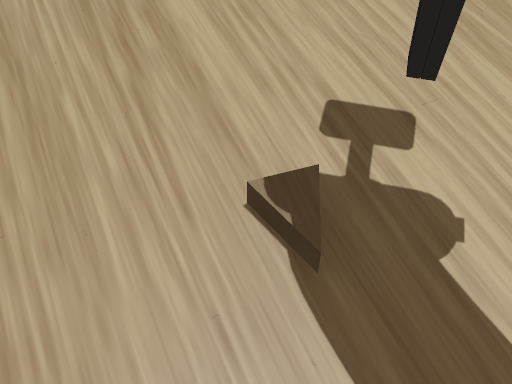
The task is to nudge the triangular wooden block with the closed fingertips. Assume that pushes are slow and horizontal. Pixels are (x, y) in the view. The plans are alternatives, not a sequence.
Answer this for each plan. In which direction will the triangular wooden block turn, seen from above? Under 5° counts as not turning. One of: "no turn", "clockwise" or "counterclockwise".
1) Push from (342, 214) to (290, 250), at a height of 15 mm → clockwise
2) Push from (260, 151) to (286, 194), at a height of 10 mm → no turn
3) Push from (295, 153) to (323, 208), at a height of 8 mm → clockwise
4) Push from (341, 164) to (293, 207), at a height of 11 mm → counterclockwise
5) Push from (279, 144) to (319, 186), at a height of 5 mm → clockwise
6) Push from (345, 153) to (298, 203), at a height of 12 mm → counterclockwise
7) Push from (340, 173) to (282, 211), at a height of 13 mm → counterclockwise
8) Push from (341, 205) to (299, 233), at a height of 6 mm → clockwise
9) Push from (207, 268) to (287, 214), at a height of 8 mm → no turn
